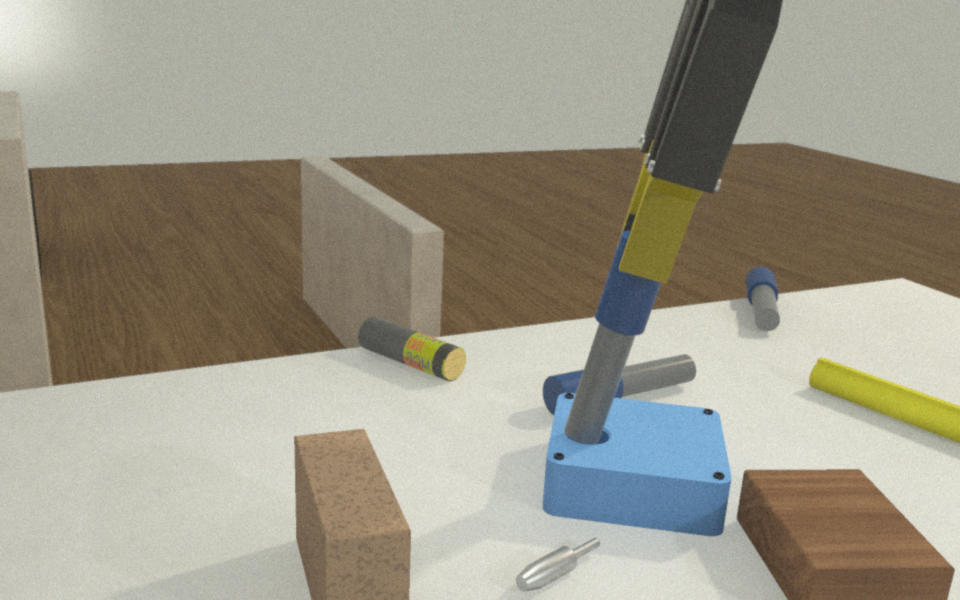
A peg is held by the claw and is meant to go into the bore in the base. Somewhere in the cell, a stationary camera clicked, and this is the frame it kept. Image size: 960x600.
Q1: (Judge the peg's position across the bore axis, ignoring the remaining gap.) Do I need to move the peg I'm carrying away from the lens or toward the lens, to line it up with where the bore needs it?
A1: I need to move it away from the lens.
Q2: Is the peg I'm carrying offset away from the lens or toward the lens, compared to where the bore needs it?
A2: It's offset toward the lens.
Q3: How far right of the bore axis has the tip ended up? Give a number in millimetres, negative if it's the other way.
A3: -2.7
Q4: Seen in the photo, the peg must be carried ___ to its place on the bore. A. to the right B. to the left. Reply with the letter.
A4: A
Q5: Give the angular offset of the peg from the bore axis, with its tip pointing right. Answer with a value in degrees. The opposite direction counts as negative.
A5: -12.0
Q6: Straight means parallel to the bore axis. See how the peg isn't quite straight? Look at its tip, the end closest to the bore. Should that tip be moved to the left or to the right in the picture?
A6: Right
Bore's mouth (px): [587, 433]
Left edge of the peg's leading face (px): [563, 429]
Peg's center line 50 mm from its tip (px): [614, 336]
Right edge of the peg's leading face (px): [599, 440]
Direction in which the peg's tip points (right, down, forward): [-0.25, 0.90, 0.34]
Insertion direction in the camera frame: [-0.05, 0.94, 0.32]
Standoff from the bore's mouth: 1.9 mm
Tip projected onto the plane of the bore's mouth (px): [581, 438]
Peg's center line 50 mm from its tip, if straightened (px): [591, 331]
